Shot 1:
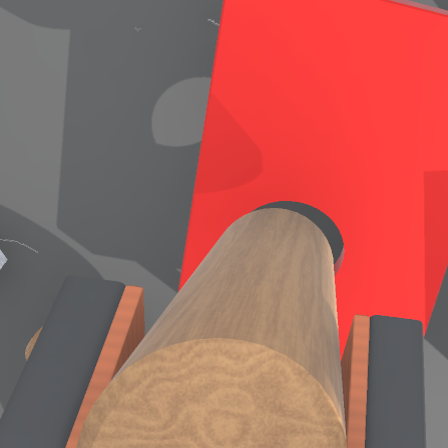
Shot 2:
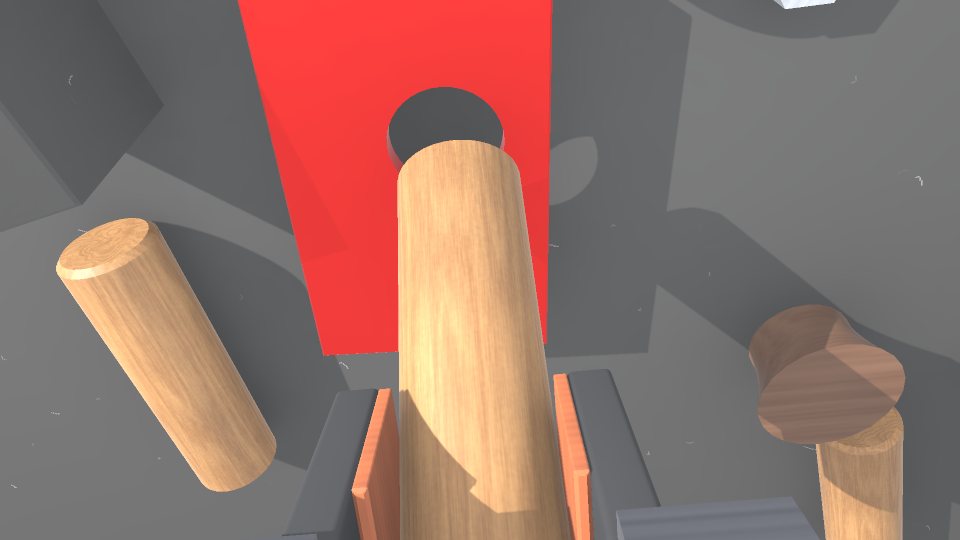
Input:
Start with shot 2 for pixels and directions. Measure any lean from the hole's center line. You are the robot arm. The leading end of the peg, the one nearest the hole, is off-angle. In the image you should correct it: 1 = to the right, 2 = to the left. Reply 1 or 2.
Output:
1
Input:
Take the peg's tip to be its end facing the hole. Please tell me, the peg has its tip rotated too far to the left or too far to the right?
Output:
Too far to the left.
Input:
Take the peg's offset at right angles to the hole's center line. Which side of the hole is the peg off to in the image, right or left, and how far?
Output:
Right, 2.6 mm
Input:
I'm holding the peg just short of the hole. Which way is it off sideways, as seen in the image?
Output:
Right.
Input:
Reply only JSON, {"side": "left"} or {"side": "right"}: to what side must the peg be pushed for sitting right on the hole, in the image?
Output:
{"side": "left"}
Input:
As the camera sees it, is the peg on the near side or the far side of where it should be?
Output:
the far side
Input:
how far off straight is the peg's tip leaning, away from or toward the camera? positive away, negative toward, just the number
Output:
-19°
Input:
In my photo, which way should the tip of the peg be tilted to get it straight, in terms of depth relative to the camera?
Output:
Away from the camera
